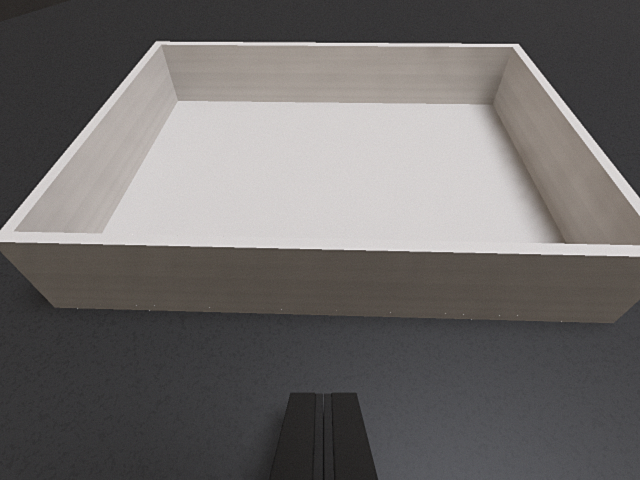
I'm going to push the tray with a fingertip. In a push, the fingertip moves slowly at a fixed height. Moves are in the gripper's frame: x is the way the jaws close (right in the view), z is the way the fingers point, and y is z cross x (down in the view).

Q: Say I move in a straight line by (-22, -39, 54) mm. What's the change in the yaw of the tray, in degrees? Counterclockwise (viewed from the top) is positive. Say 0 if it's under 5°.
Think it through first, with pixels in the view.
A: The push goes from (323, 417) to (263, 231).
In the view, it goes mostly up.
The center of mass is at (331, 163).
The push's line passes left of the center of mass.
Pushing up, left of the center of mass, turns it clockwise.
Answer: -11
